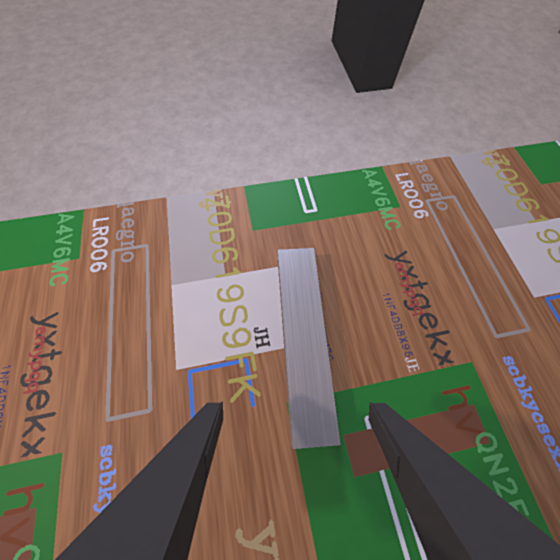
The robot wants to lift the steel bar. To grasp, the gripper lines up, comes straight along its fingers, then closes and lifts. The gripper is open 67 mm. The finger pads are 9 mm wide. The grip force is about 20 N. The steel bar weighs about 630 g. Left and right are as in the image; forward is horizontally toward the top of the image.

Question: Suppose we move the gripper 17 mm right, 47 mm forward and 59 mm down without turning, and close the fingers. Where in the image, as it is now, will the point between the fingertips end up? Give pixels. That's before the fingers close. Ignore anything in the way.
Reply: [313, 338]

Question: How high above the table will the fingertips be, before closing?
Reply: 11 mm

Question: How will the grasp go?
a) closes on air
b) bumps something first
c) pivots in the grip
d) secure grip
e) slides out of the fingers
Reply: d

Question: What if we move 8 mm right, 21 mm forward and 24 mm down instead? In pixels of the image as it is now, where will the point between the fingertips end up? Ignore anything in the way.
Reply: [306, 370]

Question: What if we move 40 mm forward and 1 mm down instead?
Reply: [294, 326]

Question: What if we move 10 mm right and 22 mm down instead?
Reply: [312, 410]

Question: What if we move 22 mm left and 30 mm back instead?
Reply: [245, 490]

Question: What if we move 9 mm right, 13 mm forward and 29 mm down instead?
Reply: [308, 386]

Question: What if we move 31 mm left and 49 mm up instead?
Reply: [205, 410]

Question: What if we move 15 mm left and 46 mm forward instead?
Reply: [264, 314]

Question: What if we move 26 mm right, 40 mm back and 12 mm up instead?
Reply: [371, 529]
